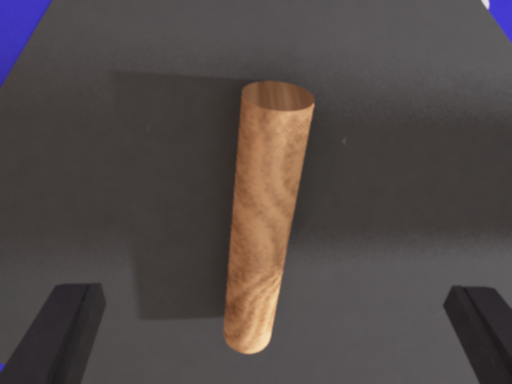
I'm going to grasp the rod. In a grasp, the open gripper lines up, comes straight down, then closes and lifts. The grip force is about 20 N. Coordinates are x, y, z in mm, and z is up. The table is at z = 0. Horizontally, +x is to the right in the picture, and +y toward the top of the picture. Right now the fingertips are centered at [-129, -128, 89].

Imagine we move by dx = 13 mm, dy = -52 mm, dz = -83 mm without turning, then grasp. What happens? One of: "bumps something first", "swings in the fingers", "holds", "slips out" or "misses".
holds

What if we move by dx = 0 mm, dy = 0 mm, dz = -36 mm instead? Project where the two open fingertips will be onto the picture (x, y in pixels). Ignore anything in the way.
[136, 196] and [399, 200]

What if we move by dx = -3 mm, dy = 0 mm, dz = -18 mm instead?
[110, 238] and [408, 242]

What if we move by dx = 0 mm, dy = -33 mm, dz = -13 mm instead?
[139, 333] and [400, 333]
